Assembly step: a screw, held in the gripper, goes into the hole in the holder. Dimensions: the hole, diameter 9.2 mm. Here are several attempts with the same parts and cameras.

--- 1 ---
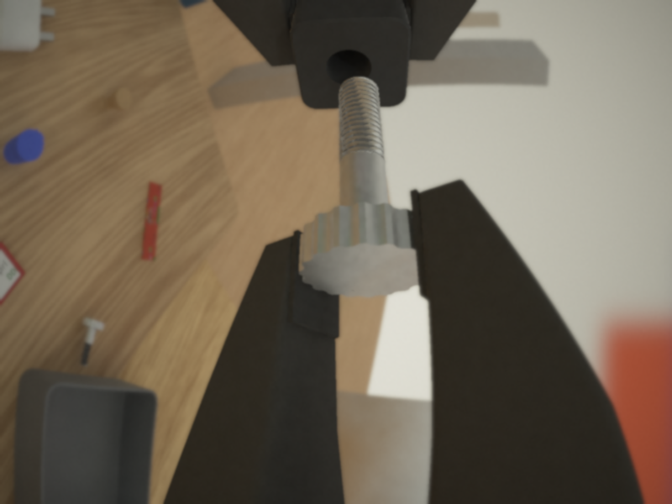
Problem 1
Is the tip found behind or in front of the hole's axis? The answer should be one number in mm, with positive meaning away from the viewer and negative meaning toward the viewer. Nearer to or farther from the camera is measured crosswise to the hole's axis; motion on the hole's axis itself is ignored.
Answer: 3.3
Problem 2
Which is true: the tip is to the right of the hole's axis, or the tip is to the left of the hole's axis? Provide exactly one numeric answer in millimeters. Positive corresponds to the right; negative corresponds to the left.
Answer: 1.8
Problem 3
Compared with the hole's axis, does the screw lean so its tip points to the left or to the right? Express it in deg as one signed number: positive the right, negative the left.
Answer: 0
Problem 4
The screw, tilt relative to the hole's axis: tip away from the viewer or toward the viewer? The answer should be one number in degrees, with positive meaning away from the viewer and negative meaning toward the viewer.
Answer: 0
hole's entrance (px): (348, 67)
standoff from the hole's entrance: 3.5 mm

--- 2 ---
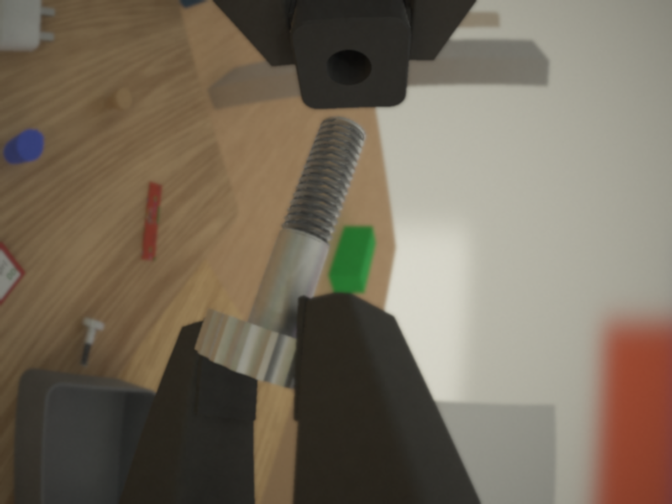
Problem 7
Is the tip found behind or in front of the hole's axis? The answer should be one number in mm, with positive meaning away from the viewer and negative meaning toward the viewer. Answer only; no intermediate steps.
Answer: -1.6
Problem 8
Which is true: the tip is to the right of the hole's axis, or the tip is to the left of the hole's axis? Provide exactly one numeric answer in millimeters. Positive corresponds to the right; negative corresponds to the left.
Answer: -1.0
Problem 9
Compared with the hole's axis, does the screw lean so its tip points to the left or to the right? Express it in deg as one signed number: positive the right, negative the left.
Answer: 17
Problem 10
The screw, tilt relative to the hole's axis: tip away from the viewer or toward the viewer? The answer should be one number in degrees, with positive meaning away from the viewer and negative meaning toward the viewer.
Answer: -11
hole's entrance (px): (348, 67)
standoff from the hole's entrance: 19.5 mm

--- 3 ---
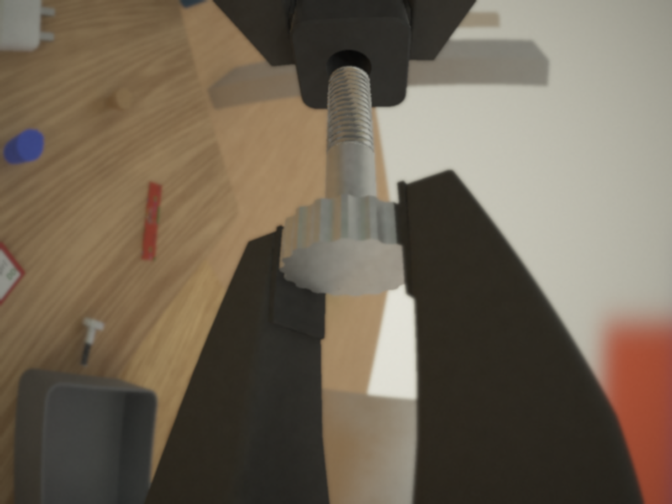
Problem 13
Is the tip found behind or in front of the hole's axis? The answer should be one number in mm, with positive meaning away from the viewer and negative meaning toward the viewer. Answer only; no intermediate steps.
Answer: 0.0
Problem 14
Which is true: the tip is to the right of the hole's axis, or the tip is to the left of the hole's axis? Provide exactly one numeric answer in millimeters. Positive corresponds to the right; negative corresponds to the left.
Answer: 0.0
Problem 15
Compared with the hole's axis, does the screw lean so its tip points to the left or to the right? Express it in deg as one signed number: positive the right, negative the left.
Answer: 0
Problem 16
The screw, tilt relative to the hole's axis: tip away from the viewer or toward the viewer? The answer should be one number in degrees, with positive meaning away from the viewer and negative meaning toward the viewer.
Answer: 0
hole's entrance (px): (348, 67)
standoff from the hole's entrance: 4.4 mm

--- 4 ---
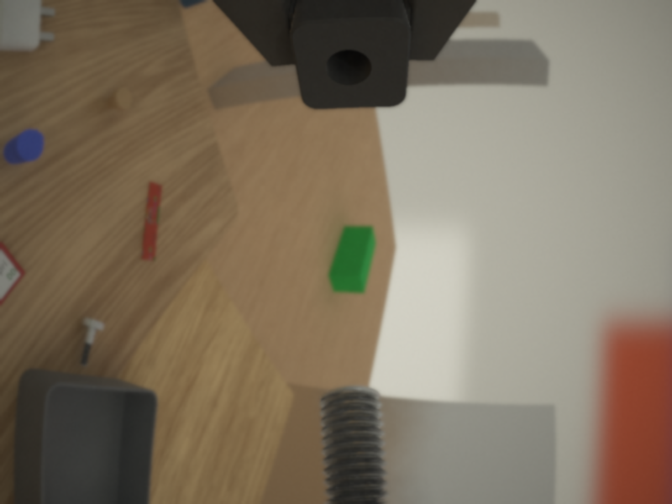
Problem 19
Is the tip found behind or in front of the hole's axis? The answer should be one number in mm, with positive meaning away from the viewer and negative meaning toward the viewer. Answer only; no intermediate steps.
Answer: 2.8
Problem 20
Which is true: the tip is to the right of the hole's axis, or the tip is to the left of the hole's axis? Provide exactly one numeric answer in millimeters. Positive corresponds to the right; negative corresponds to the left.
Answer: -0.2
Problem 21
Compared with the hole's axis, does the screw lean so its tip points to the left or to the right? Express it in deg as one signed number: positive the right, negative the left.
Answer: -4
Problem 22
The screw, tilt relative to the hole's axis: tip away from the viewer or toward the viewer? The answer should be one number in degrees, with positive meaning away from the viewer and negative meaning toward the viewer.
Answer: 15
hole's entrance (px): (348, 67)
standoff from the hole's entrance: 60.1 mm

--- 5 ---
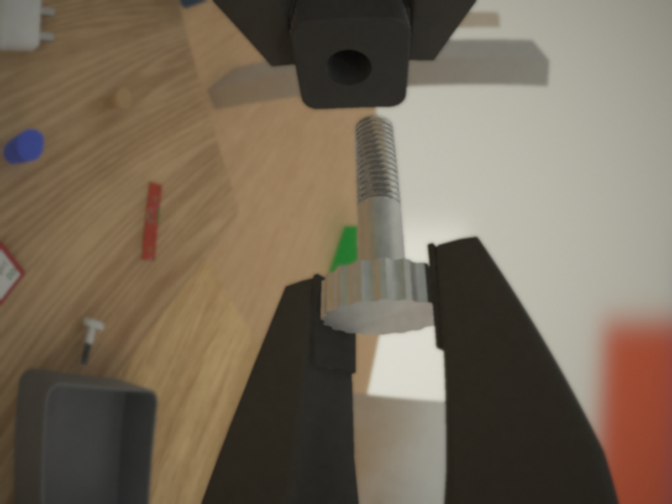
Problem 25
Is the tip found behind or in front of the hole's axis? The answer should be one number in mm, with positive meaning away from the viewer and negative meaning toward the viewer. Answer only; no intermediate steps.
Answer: 9.2
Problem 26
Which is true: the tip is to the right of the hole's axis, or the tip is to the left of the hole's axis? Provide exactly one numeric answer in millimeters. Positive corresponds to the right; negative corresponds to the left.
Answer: 4.5
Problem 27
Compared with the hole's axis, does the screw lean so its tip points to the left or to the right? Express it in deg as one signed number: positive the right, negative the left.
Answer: 0
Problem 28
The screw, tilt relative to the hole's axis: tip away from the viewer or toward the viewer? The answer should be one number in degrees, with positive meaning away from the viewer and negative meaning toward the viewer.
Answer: 0
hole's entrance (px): (348, 67)
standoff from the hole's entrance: 8.5 mm

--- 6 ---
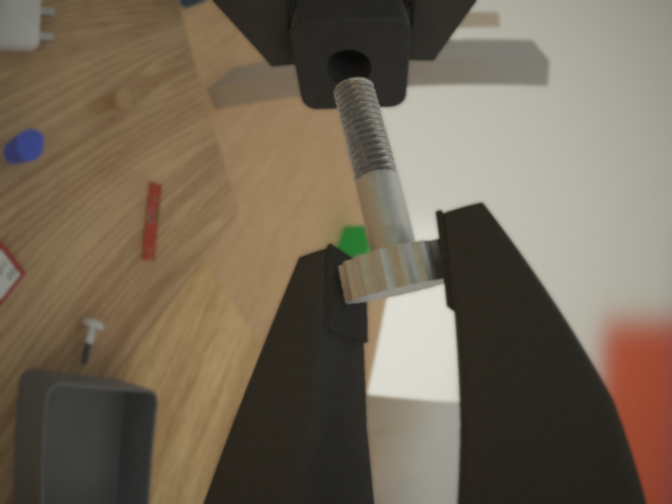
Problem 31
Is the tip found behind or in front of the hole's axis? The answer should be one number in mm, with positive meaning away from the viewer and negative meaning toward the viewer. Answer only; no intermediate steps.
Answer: 1.3
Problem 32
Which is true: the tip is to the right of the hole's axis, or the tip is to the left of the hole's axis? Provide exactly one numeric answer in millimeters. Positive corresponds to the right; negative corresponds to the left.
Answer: 0.8
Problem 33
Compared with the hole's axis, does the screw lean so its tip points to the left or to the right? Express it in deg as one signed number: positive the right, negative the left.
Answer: -11
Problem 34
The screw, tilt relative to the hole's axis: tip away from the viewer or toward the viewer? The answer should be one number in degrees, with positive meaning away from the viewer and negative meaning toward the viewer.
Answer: -15
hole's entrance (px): (348, 67)
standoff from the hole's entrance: 5.1 mm

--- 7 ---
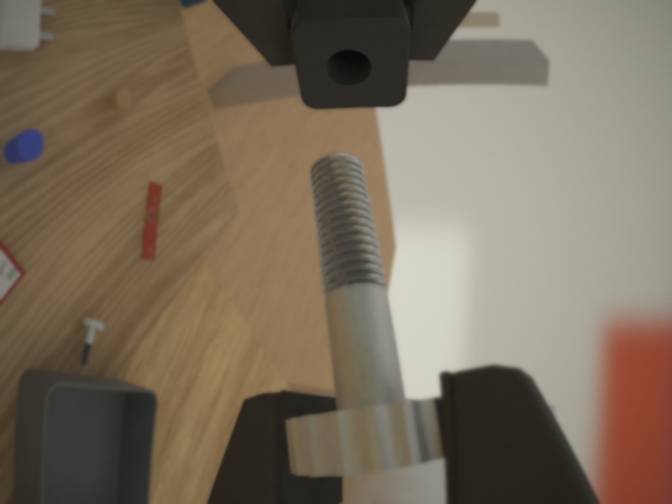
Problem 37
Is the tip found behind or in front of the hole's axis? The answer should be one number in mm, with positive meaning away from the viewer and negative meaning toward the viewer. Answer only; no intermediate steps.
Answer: -3.1
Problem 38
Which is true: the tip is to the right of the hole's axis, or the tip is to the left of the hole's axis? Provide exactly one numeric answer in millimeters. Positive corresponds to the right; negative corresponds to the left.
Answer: -2.1
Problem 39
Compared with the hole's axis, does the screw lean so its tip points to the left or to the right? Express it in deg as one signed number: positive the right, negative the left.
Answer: -7
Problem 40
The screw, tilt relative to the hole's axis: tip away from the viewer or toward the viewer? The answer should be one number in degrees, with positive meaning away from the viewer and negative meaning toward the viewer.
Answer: 1
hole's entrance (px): (348, 67)
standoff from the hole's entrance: 29.0 mm

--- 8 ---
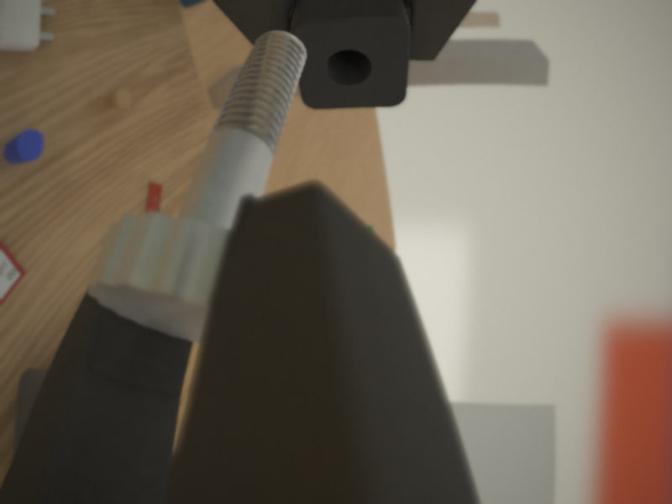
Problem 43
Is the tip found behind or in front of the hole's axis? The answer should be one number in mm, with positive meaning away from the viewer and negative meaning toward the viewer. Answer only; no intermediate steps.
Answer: -14.6
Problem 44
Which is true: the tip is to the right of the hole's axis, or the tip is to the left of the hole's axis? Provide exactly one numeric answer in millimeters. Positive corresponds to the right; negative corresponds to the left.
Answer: -11.5
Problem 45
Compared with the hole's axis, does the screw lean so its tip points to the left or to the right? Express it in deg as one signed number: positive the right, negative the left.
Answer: 8
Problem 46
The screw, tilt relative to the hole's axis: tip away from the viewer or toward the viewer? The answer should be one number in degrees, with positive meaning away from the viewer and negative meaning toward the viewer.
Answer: -1
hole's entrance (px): (348, 67)
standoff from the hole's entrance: 16.8 mm
